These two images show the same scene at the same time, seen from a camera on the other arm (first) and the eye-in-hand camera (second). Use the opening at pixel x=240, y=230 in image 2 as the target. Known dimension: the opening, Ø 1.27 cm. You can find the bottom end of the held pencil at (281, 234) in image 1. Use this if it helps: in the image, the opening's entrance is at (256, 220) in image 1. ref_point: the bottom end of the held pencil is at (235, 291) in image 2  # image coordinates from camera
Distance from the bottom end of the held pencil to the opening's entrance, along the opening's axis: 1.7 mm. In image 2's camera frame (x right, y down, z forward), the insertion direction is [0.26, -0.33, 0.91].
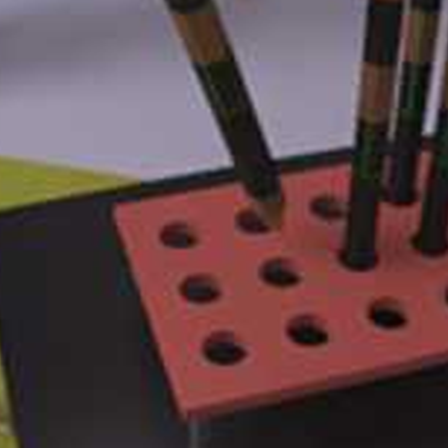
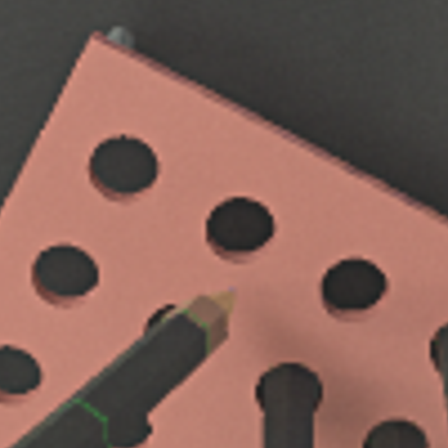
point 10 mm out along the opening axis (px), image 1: (256, 195)
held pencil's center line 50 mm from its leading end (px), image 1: (239, 125)
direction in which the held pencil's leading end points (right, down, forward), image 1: [0.27, 0.48, 0.84]
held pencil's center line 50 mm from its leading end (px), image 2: (111, 403)
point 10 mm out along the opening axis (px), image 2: (238, 251)
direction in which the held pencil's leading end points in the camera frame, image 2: [0.57, -0.28, 0.77]
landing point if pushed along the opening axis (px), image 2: (236, 287)
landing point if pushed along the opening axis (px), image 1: (281, 239)

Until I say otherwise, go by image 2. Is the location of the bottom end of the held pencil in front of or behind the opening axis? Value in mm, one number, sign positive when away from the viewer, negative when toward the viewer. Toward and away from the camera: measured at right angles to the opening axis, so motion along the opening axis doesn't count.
+11

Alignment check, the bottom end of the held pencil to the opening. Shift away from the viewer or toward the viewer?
toward

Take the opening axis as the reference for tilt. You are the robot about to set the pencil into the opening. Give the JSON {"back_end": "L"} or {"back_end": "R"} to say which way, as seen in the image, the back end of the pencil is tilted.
{"back_end": "L"}

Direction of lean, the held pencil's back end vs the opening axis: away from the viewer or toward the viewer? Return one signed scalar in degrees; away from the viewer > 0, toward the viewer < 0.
0

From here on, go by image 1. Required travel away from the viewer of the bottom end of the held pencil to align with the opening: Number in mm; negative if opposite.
+8

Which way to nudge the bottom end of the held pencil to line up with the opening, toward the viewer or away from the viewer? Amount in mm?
away, 8 mm

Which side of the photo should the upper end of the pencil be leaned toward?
The right.

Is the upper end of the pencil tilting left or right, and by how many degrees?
Left, 14 degrees
